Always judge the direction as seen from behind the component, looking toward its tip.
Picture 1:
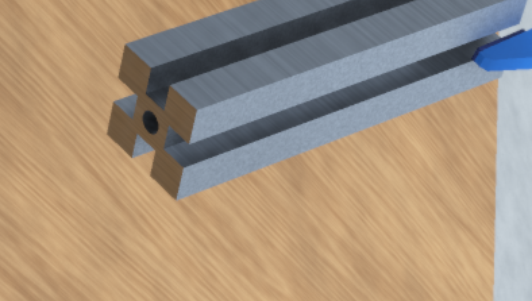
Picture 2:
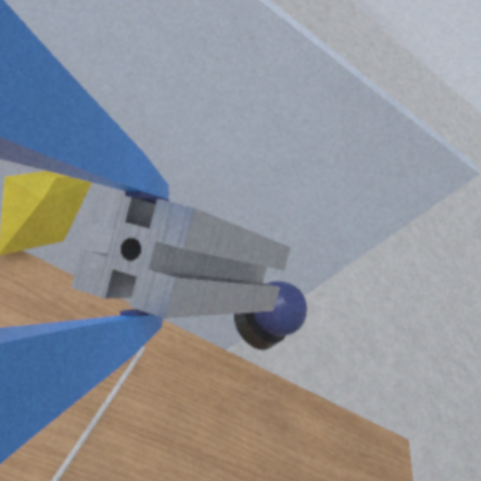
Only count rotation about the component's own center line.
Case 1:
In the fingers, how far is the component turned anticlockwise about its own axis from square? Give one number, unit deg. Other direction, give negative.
-12
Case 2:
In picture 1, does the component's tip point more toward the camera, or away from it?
toward
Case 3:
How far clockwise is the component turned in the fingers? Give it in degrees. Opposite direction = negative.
12
